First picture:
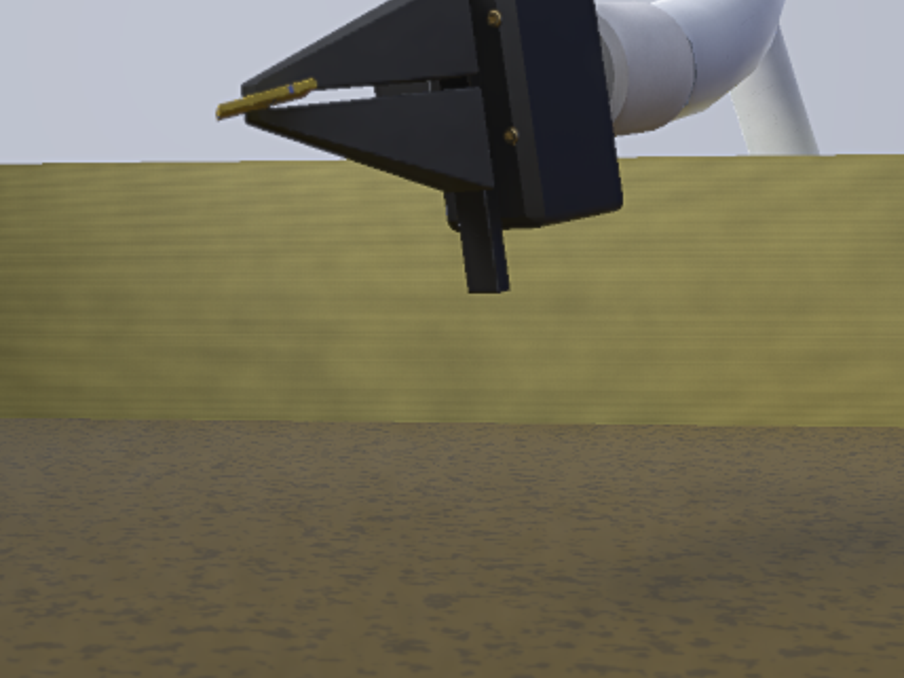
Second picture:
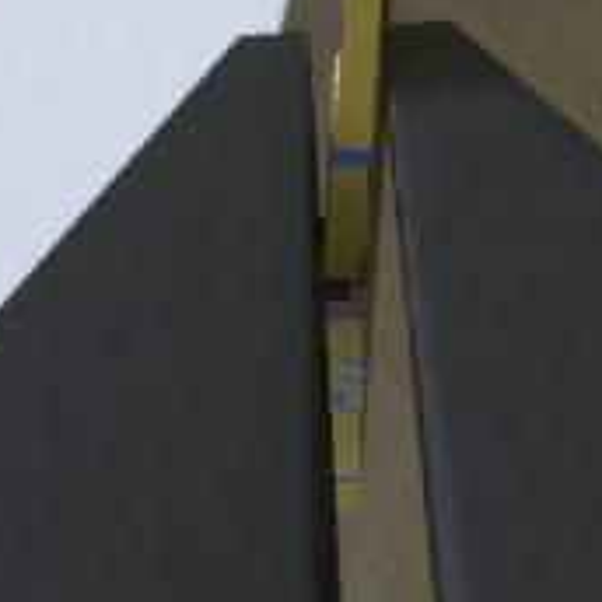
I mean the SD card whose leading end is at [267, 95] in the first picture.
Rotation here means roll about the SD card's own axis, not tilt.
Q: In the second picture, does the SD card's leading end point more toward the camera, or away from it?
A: Away
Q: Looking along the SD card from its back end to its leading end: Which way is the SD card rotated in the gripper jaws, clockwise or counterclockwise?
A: Clockwise
